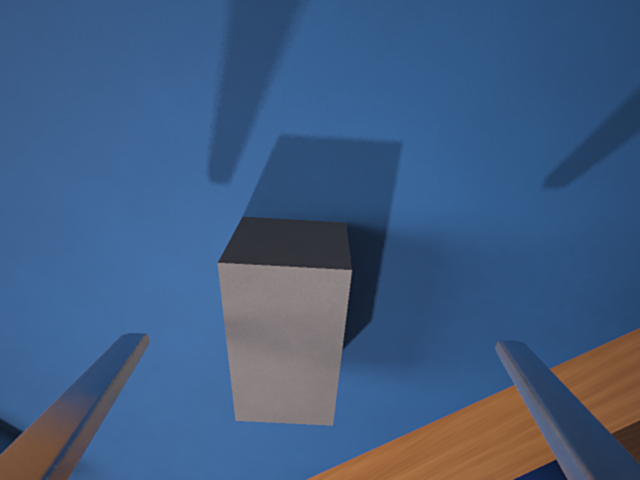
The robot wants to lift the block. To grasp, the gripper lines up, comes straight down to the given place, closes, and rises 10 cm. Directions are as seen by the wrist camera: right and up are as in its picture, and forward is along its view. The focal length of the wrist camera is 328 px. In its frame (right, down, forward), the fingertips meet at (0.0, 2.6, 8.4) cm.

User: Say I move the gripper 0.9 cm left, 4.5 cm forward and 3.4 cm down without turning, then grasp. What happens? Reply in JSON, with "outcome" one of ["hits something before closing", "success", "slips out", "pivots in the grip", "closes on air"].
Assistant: {"outcome": "closes on air"}

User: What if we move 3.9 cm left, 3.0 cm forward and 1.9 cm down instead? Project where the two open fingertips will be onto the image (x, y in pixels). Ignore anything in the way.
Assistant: (81, 365) and (337, 371)

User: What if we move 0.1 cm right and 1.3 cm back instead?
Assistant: (121, 355) and (531, 363)
